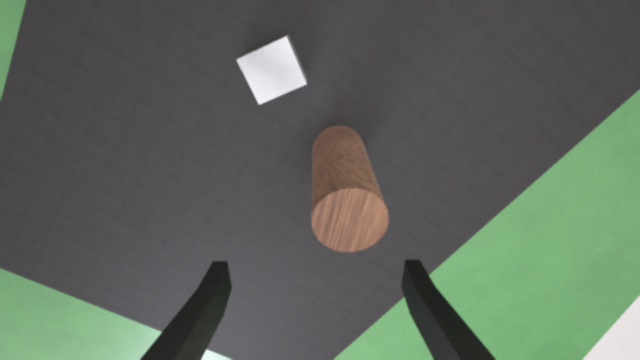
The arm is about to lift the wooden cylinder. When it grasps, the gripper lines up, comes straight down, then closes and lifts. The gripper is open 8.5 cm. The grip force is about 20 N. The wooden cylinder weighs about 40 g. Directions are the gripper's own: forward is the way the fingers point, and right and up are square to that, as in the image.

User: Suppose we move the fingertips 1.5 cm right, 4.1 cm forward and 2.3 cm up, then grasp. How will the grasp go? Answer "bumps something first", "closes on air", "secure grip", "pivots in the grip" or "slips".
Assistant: secure grip

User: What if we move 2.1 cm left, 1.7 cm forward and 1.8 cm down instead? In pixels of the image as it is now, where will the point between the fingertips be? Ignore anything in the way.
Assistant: [279, 276]

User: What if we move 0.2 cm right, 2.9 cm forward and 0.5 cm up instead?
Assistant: [320, 231]

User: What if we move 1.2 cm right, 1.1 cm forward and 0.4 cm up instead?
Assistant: [340, 253]

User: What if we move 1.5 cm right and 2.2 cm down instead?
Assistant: [344, 306]

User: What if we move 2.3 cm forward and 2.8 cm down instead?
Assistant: [316, 281]

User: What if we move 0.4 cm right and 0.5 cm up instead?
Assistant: [324, 266]
